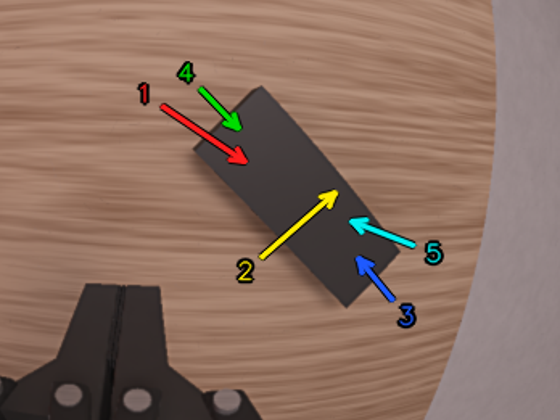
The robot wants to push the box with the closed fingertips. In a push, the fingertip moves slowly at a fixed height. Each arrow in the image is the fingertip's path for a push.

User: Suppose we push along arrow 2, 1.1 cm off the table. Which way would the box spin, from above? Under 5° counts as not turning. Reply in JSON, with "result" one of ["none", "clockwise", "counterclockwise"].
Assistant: {"result": "counterclockwise"}
